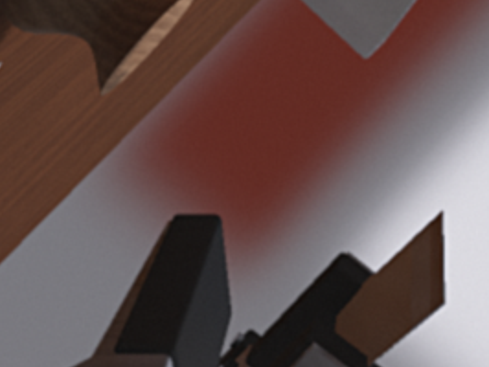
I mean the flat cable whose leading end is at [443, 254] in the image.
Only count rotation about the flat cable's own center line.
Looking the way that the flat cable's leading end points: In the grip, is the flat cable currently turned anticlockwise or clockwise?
Clockwise
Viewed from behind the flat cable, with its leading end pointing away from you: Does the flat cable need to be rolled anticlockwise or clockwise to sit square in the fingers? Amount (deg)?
Anticlockwise, 15.2 deg
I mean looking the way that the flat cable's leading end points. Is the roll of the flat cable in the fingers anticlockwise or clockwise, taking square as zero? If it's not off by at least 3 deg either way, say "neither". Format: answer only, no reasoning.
Clockwise
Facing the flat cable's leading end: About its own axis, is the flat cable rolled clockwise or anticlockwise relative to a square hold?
Anticlockwise
